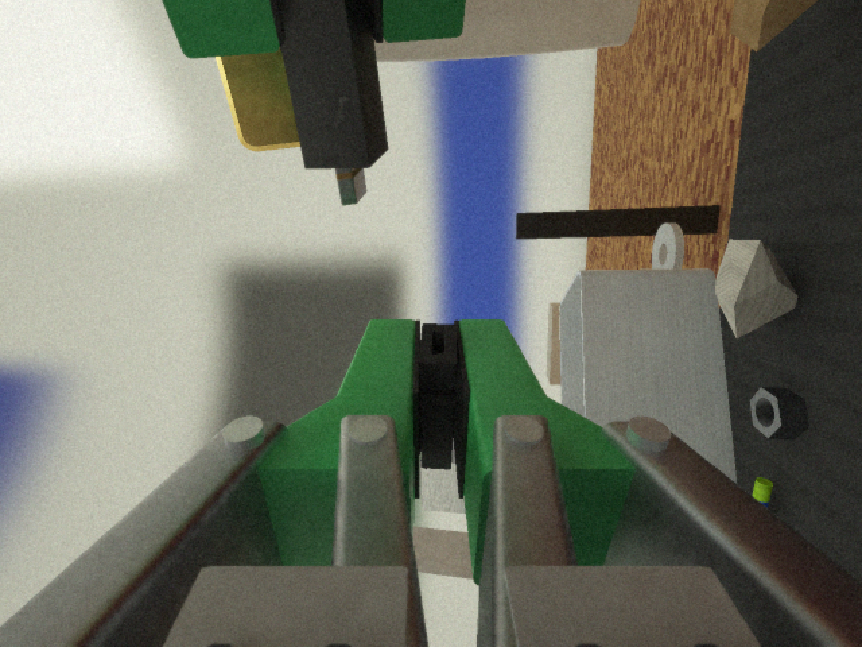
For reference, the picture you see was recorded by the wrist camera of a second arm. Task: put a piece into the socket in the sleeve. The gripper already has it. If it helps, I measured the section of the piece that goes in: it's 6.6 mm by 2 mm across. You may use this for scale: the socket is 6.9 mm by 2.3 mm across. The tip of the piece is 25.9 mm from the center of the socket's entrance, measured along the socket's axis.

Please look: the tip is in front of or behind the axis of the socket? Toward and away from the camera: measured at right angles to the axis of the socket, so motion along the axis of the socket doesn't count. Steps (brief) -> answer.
Tip at (355, 197), socket at (438, 342)
Gap along the axis ≈ 25.9 mm
Pushed straight in, it lands at (371, 340)
Its miss has a component of 4.9 px away from the viewer
Scale that way ≈ 3.52 px/mm
Offset = 4.9 / 3.52 = 1.4 mm
Final answer: Behind
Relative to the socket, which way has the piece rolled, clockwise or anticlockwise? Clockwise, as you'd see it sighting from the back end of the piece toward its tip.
Clockwise
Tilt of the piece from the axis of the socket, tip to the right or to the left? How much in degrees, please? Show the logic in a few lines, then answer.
Tip at (355, 197)
10 mm back along its center line: (342, 118)
If it were straight, that would be at (346, 118)
The difference has a component of 4.2 px to the left
At about 8.0 px/mm, that's 4.2 / 8.0 = 0.5 mm
Its back end leans asin(0.5 / 10) = 3° that way, so its tip points to the right
Final answer: Right, 3°
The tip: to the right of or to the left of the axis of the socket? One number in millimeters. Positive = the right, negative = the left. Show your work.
Tip at (355, 197), socket at (438, 342)
Gap along the axis ≈ 25.9 mm
Pushed straight in, it lands at (371, 340)
Its miss has a component of 66.6 px to the left
Scale that way ≈ 5.59 px/mm
Offset = 66.6 / 5.59 = 11.9 mm
Final answer: -11.9
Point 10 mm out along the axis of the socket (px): (439, 294)
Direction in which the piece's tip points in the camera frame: [0.06, 0.81, 0.59]
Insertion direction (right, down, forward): [0.01, 0.80, 0.59]
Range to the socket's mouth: 7.1 cm
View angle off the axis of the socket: 51°
